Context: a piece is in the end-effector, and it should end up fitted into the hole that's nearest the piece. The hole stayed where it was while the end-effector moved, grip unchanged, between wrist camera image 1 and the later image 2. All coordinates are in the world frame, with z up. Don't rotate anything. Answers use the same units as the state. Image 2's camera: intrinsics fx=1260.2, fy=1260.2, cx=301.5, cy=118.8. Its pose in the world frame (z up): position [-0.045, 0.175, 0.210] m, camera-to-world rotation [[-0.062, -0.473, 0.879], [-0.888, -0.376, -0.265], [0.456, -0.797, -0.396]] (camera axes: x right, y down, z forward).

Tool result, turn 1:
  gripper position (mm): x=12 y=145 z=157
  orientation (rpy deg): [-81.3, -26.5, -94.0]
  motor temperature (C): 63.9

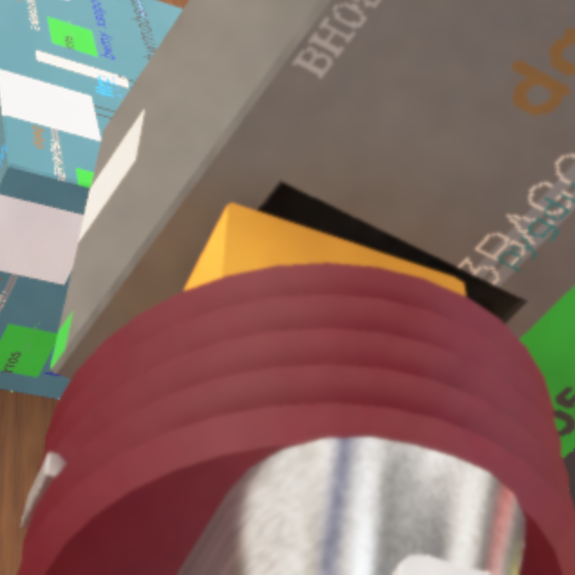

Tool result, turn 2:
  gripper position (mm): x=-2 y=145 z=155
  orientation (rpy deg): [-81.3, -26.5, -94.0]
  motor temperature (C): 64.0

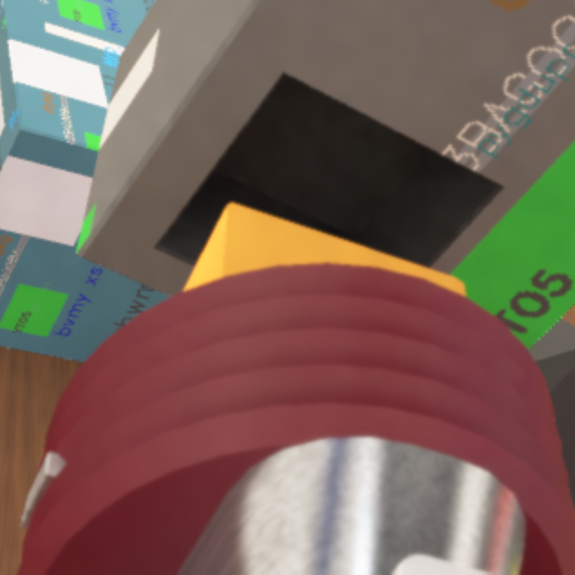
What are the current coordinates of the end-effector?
x=-2 y=145 z=155
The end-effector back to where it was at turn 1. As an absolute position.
x=12 y=145 z=157
